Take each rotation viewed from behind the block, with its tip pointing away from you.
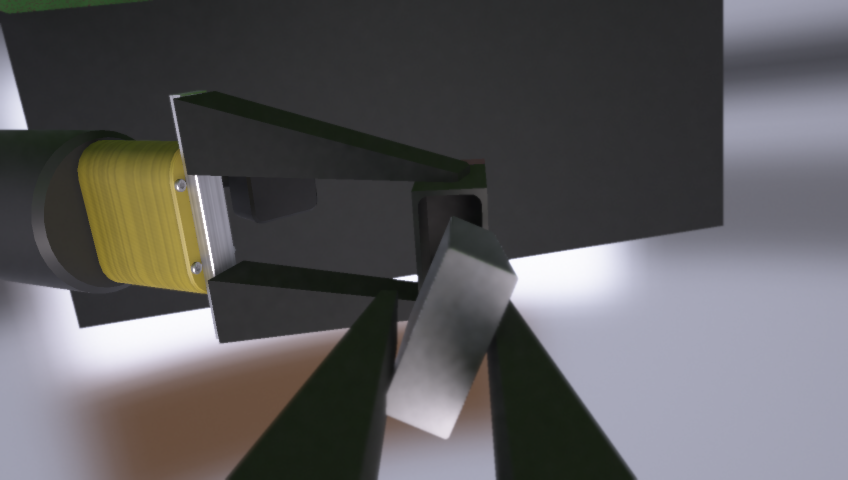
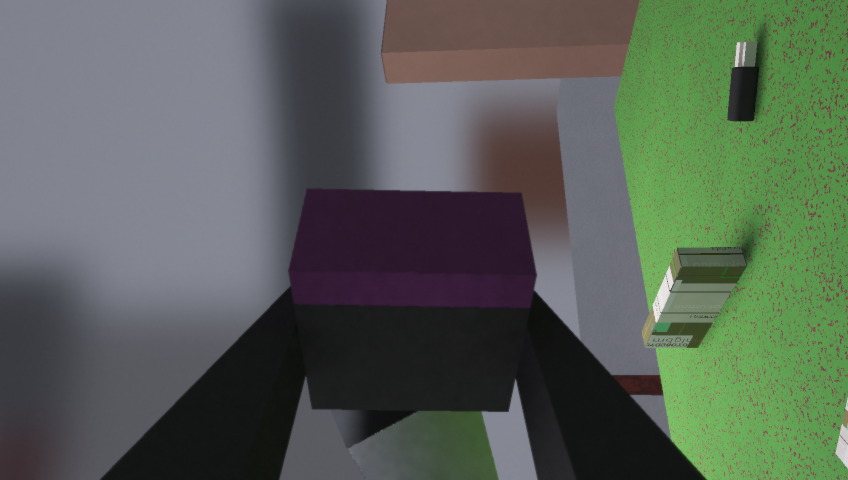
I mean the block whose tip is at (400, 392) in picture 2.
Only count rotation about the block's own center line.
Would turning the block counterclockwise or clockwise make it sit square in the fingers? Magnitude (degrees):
Counterclockwise, 21°
